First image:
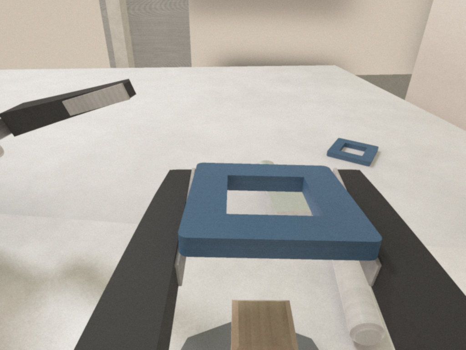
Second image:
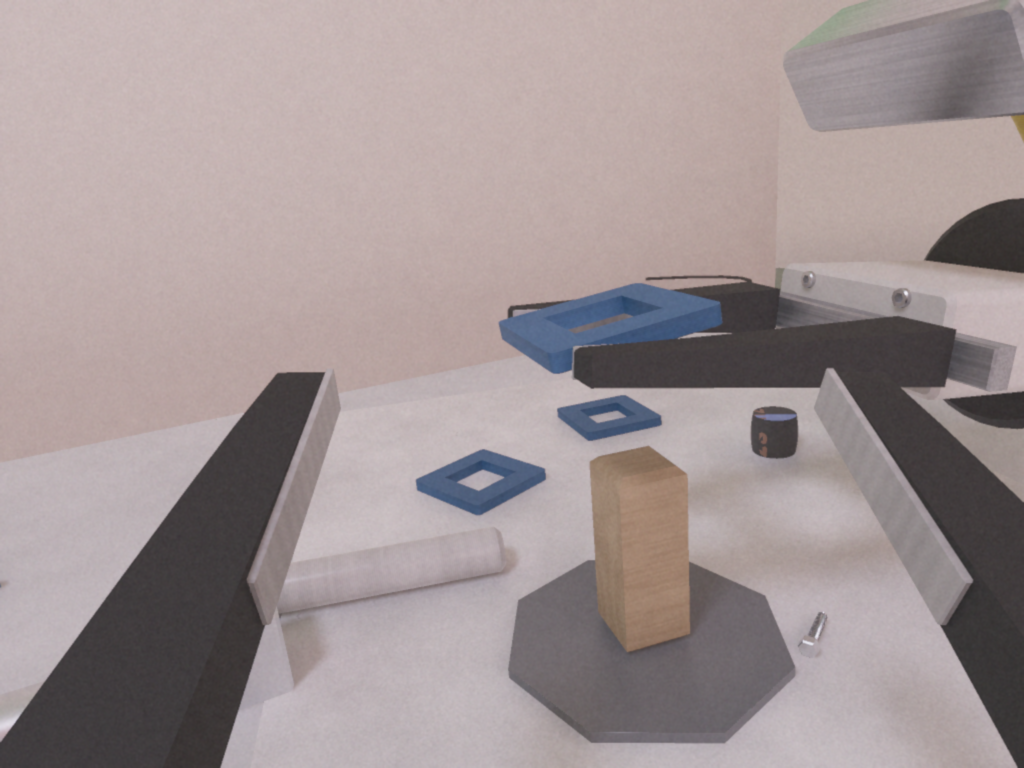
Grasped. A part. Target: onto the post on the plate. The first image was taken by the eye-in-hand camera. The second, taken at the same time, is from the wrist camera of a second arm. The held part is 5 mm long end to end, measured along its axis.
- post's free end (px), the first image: (263, 322)
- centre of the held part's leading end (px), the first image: (268, 209)
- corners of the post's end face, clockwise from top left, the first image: (238, 300), (284, 301), (292, 346), (238, 346)
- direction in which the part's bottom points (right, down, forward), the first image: [-0.03, 0.92, 0.39]
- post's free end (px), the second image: (636, 460)
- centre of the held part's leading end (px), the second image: (603, 332)
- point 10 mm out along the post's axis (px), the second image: (635, 425)
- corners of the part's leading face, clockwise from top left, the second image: (500, 339), (640, 299), (726, 324), (554, 376)
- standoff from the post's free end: 36 mm
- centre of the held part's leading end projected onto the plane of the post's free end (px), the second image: (610, 466)
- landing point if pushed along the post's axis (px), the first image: (260, 300)
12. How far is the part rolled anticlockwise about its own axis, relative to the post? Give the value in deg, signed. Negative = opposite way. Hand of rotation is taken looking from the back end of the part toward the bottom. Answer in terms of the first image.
0
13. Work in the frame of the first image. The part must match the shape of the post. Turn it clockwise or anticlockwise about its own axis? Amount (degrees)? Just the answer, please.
0°
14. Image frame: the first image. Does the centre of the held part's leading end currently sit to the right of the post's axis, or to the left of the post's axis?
left
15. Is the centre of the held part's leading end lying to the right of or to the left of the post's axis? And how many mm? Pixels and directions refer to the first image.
1 mm left
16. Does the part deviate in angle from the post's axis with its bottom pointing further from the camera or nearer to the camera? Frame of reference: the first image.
nearer
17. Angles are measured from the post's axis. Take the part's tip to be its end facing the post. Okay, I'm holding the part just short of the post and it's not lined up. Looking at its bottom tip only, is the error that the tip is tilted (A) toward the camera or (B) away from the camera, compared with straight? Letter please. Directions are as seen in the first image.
A
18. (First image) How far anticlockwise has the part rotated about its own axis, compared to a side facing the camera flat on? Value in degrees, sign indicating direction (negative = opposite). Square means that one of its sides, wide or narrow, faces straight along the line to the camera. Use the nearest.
8
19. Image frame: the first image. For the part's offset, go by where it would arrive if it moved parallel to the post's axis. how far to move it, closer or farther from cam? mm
closer, 8 mm
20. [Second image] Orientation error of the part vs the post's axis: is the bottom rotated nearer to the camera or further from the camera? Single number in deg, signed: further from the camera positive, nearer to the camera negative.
2
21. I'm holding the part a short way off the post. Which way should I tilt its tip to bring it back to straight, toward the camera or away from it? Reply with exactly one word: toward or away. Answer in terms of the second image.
toward
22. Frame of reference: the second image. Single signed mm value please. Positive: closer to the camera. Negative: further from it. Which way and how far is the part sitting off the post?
3
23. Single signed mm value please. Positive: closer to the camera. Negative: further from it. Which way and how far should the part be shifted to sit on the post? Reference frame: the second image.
-3
